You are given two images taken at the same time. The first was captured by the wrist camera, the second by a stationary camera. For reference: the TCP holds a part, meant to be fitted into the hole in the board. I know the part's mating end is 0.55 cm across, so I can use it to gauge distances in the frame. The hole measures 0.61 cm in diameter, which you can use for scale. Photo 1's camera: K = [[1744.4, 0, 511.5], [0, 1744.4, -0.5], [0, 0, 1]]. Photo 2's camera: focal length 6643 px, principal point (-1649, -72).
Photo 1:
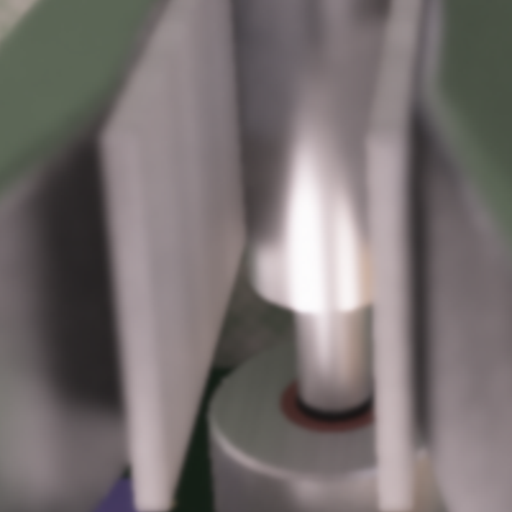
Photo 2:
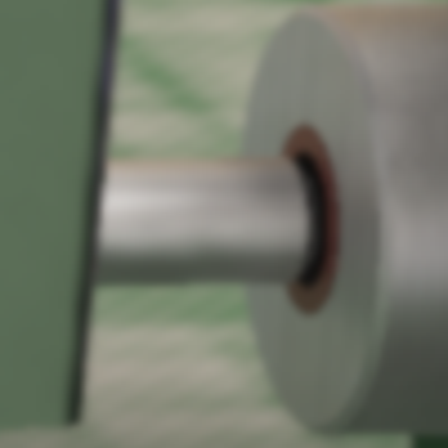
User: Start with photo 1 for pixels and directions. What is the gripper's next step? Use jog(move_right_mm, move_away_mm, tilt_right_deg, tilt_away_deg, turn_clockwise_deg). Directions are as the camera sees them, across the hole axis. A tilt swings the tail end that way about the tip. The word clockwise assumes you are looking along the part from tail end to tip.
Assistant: jog(0.0, 0.0, 0, 0, 0)
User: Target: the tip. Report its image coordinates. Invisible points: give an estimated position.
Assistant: (336, 397)
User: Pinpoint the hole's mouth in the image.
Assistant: (336, 399)
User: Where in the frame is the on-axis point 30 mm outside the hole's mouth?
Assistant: (320, 23)
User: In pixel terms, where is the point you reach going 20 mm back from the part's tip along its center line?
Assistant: (326, 154)
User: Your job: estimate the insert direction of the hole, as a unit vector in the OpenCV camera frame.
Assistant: [0.00, 0.93, 0.37]
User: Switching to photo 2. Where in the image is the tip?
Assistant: (303, 219)
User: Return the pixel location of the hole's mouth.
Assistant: (306, 219)
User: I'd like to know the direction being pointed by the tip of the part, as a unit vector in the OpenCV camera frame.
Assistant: [1.00, -0.02, 0.05]
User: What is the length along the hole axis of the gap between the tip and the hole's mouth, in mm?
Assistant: 0.2 mm
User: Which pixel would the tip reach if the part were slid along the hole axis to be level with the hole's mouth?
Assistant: (306, 219)
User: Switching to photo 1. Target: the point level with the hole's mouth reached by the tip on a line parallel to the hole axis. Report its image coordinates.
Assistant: (336, 399)
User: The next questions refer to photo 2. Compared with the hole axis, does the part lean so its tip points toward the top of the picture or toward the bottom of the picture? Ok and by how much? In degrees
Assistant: 0 degrees
